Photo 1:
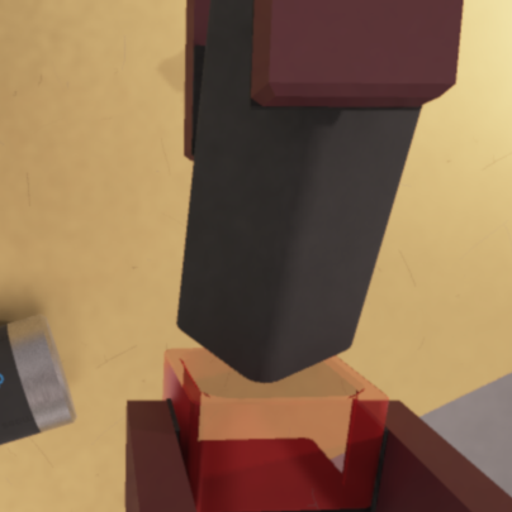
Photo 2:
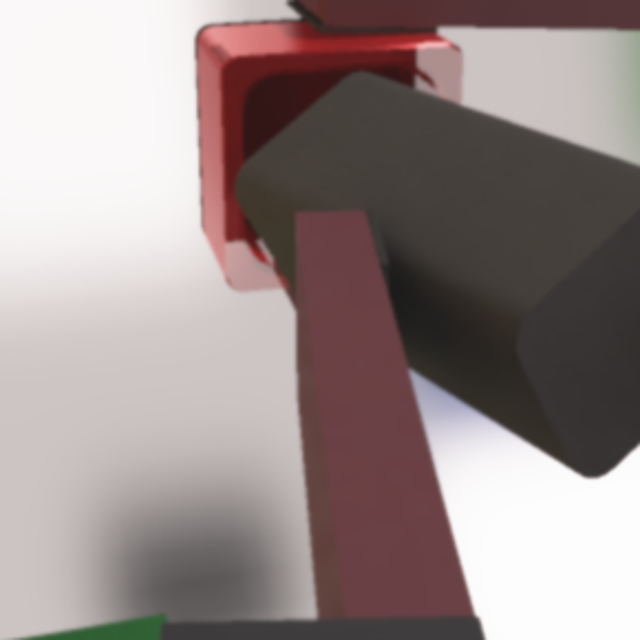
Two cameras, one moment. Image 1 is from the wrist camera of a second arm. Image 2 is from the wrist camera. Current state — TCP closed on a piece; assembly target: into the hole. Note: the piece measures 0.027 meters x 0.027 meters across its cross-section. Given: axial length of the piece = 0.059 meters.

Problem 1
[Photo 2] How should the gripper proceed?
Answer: Tilt the piece's tail end 18.6 degrees left, pivoting on its tip. Twist it 30.3 degrees clockwise, as seen from its tail end. Move the piece 2.7 mm right. Then push it straight in.
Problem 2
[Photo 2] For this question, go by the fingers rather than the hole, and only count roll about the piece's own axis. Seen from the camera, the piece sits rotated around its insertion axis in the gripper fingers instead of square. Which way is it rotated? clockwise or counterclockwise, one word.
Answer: counterclockwise
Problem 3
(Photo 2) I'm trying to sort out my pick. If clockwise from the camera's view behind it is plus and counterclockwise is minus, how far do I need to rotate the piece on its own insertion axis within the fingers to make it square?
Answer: 30.2°
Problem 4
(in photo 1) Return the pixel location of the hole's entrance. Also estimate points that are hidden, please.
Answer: x=266, y=371
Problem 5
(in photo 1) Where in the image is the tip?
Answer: x=263, y=331
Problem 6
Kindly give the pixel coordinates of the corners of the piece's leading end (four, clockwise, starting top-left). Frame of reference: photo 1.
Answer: x=167, y=320, x=265, y=284, x=362, y=343, x=260, y=389
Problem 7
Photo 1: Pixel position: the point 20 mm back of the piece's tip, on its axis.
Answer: x=281, y=237
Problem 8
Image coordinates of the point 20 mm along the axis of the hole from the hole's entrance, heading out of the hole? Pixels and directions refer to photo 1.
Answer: x=276, y=269
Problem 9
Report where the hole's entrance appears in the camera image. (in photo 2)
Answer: x=343, y=171
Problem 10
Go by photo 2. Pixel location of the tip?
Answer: x=337, y=191
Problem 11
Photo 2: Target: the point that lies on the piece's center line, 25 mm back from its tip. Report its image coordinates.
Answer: x=443, y=242
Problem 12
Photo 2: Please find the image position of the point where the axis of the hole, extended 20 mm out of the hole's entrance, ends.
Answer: x=380, y=213
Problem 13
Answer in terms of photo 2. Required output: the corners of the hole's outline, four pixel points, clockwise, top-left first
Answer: x=242, y=78, x=443, y=65, x=435, y=256, x=247, y=272
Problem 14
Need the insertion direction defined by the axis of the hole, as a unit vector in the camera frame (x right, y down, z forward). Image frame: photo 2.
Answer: [-0.18, -0.40, 0.90]
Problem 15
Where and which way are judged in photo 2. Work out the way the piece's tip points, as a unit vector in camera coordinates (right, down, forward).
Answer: [-0.49, -0.35, 0.80]
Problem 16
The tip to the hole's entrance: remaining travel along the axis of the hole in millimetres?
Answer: 7.2 mm
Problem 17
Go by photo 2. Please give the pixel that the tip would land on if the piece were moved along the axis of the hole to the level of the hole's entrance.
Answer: x=325, y=176
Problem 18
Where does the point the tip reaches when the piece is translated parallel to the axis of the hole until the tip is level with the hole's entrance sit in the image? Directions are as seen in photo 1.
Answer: x=259, y=367
